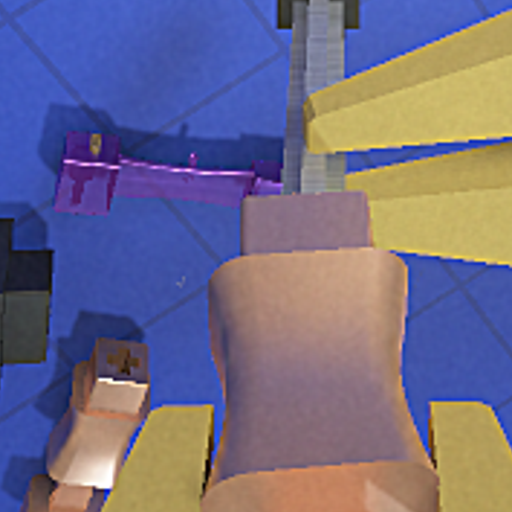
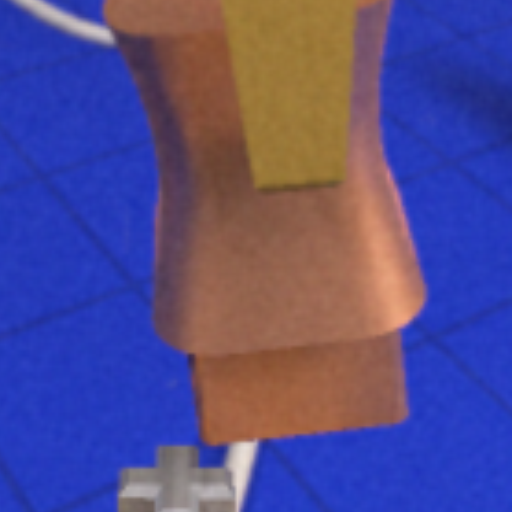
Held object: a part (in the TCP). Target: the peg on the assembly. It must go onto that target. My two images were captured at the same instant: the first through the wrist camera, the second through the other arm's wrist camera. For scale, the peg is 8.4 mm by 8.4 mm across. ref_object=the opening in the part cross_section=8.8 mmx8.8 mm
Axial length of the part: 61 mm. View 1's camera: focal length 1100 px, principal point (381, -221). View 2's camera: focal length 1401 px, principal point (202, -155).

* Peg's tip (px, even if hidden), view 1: (312, 247)
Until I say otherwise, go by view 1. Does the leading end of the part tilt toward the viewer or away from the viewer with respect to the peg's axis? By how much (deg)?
Toward, 8.1°
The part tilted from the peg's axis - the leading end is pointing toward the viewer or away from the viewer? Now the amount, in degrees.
Toward, 8.1°
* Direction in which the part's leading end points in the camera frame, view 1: [-0.11, -0.45, 0.89]
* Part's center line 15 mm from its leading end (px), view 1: (311, 356)
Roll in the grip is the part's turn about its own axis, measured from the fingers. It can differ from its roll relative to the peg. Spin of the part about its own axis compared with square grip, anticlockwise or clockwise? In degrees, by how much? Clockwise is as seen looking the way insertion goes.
Clockwise, 0.3°
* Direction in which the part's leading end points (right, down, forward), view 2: [0.13, 0.95, 0.28]
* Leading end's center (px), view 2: (296, 369)
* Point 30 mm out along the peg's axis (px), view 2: (181, 87)
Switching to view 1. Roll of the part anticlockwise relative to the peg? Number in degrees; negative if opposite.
0.0
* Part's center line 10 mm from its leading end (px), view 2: (281, 249)
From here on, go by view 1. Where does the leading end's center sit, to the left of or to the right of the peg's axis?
Left
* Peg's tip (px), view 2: (177, 475)
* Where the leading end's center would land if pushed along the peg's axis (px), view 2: (293, 469)
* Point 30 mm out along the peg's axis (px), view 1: (305, 467)
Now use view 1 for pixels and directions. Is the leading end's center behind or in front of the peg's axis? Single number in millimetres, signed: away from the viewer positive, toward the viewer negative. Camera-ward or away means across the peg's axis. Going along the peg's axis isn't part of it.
-8.5
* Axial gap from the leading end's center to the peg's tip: 8.1 mm
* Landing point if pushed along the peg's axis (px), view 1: (305, 189)
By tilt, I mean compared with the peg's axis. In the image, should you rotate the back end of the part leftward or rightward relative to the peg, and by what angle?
Leftward, 4.4°
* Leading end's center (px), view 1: (304, 237)
